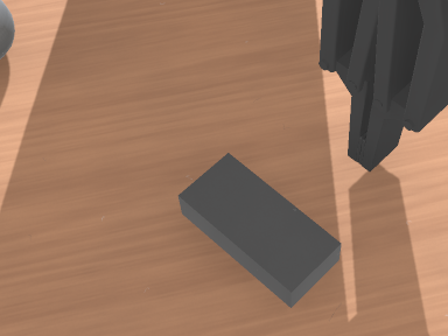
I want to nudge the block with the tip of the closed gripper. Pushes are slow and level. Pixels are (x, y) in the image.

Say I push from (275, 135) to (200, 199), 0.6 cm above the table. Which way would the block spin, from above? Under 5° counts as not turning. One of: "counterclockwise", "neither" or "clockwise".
counterclockwise
